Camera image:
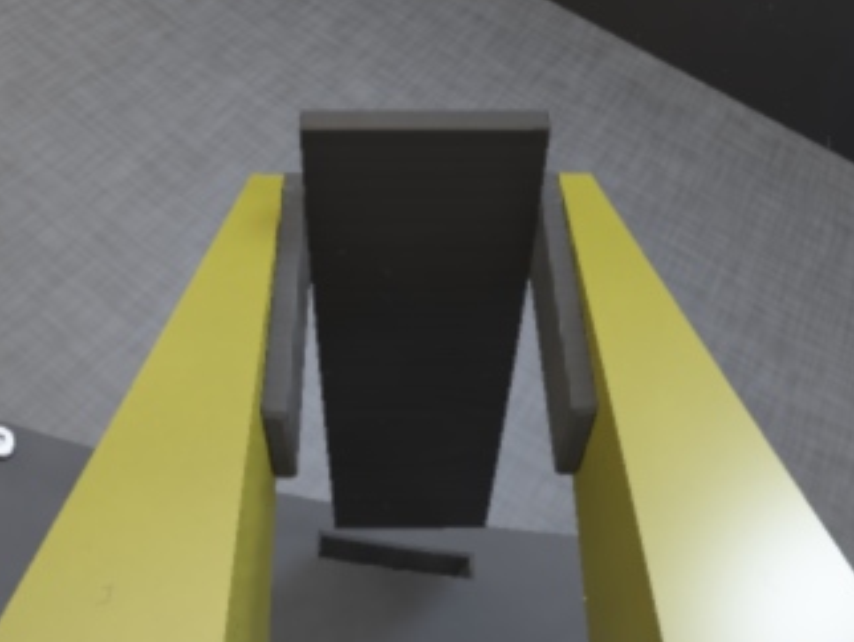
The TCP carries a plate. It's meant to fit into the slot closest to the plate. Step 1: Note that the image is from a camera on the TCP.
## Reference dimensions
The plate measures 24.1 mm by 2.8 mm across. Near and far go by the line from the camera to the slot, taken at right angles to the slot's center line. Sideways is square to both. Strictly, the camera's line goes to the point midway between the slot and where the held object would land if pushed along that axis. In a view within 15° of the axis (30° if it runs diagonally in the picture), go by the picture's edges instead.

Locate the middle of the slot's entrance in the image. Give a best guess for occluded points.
[396, 556]
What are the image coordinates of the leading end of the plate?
[410, 522]
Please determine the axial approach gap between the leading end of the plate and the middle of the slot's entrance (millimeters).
9.1
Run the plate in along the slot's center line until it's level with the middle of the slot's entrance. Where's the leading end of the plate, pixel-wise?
[396, 548]
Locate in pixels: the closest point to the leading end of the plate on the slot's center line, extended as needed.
[410, 530]
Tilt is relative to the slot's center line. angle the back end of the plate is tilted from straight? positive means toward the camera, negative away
+12°
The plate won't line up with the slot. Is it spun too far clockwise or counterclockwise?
It's spun 4° too far counterclockwise.
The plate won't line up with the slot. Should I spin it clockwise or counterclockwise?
Spin it 4° clockwise.
